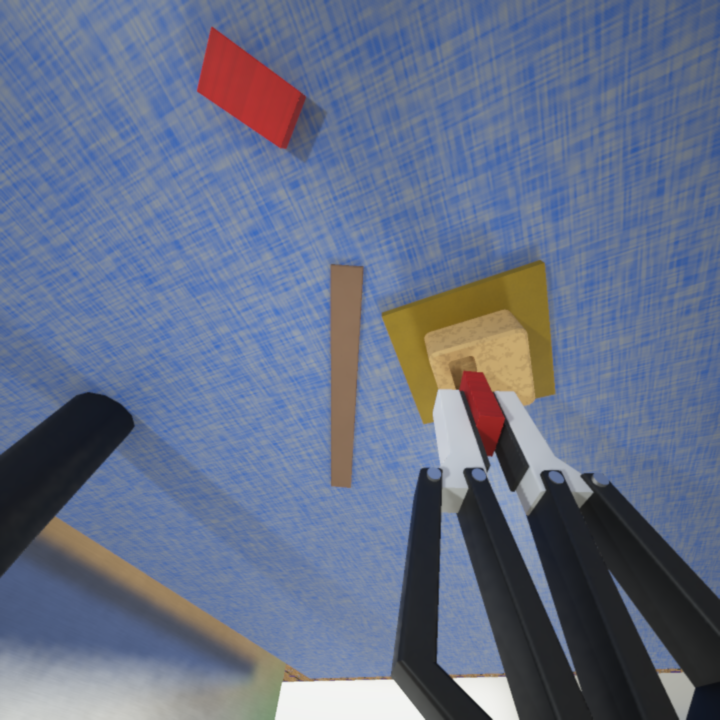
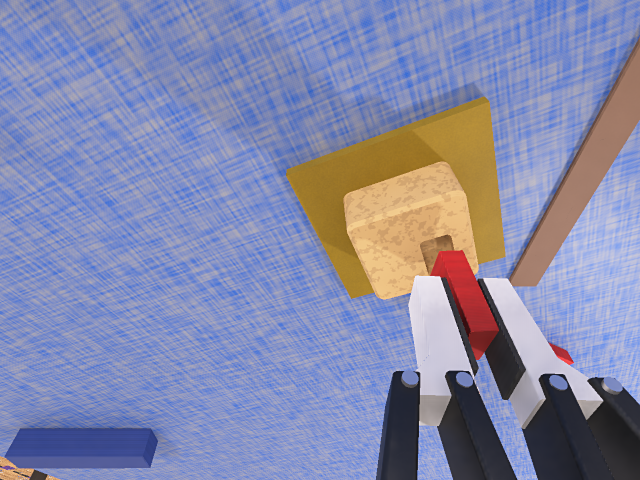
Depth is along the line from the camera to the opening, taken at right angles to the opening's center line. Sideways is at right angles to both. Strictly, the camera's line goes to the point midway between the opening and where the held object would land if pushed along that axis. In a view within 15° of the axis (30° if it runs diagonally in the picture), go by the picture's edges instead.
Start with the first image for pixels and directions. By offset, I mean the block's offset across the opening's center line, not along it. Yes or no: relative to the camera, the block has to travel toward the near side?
Yes
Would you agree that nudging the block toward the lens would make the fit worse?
No
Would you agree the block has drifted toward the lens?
No
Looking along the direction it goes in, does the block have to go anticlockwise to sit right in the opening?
Yes
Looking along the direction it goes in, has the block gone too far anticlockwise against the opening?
No
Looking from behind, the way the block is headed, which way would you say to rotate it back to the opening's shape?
Counterclockwise.
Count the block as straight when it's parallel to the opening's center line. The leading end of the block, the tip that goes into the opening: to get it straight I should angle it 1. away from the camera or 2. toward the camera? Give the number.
2
